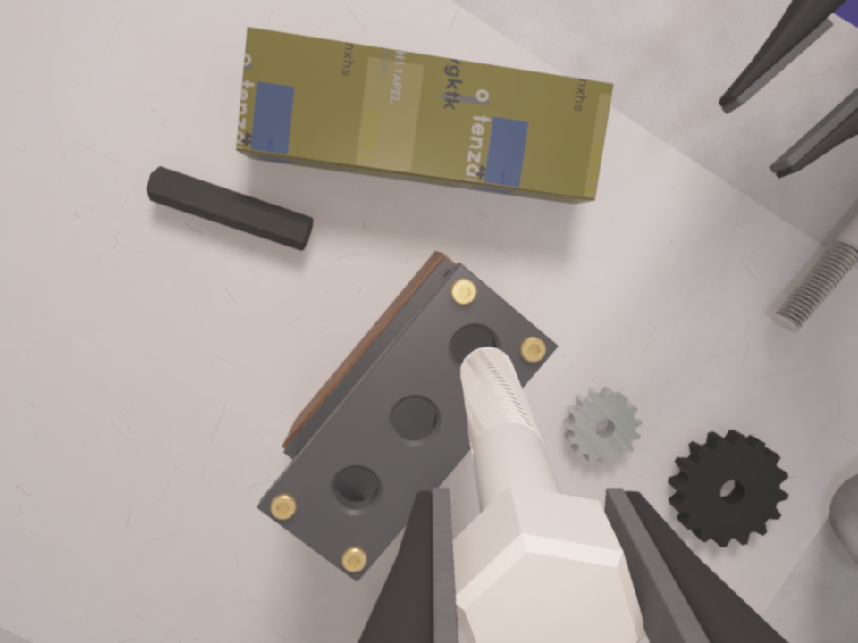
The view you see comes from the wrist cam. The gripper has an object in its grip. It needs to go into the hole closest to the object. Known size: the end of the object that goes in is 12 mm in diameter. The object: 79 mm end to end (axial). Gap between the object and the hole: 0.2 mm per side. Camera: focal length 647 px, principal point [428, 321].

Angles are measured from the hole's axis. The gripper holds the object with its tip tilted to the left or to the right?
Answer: The tip is tilted to the right.

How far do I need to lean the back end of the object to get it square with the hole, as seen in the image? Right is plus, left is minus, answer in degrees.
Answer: 4°

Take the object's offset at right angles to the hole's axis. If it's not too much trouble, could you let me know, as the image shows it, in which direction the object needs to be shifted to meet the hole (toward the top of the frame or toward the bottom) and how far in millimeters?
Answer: Toward the bottom of the frame, 1 mm

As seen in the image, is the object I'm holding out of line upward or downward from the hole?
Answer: upward

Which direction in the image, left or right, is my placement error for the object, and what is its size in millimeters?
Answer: Left, 2 mm

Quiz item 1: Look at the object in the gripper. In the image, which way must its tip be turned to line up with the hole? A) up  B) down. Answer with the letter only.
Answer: B

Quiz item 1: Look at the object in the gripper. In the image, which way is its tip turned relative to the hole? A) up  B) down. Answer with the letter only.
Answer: A
